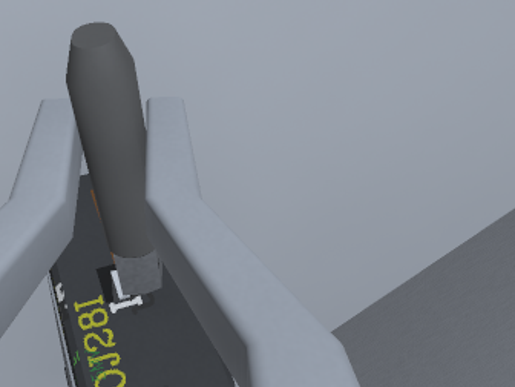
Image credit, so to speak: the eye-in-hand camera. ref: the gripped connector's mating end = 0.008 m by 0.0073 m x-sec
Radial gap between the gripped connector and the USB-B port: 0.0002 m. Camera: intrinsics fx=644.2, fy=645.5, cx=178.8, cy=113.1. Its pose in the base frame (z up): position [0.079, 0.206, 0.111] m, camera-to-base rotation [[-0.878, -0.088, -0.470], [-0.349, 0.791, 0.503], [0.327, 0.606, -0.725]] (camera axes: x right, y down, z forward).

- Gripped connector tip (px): x=143, y=277
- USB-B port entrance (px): x=120, y=280
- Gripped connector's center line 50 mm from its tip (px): x=98, y=58
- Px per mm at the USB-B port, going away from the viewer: 4.3
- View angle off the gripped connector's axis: 38°
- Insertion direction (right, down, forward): [-0.01, 0.77, 0.64]
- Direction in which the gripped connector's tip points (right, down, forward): [0.09, 0.78, 0.62]
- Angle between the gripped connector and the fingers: 96°
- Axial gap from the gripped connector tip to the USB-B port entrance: 2 mm
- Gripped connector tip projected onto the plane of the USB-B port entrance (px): x=143, y=283
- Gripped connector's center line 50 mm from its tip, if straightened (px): x=134, y=61

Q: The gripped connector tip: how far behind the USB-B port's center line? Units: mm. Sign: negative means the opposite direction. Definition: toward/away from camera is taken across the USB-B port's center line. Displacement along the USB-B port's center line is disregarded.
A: -1

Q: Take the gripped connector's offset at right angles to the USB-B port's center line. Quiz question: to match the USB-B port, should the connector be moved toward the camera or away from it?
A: Away from it

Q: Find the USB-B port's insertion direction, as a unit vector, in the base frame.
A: [-0.36, 0.93, 0.00]

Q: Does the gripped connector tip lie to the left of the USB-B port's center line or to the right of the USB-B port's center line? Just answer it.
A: Right

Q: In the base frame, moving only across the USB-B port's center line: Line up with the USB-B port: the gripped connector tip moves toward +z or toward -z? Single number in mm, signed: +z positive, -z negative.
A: -2

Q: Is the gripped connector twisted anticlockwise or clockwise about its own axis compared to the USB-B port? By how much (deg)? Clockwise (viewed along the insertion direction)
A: Clockwise, 18°

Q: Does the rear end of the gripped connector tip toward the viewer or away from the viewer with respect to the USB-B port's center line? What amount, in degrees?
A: Away, 2°

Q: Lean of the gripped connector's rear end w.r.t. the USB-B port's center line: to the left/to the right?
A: Left

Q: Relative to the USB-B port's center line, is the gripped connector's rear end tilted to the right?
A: No

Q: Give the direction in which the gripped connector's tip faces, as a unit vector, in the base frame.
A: [-0.44, 0.90, 0.05]

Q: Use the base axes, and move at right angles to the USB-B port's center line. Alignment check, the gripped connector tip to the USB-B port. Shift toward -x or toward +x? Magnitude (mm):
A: +x, 4 mm
